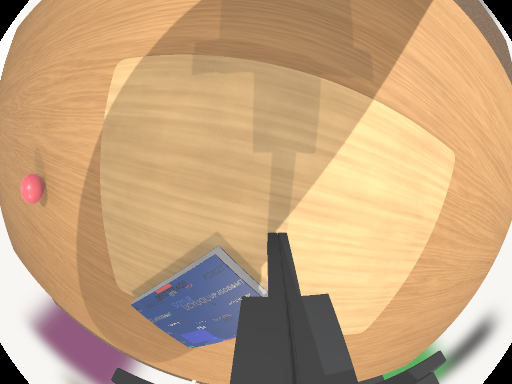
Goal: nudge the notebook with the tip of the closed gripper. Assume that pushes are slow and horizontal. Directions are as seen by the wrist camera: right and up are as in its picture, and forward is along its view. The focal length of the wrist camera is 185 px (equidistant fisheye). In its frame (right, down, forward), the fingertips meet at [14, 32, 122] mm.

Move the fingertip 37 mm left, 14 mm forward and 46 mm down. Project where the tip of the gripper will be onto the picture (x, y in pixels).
[228, 287]

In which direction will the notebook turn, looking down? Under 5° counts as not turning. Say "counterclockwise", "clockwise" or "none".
none
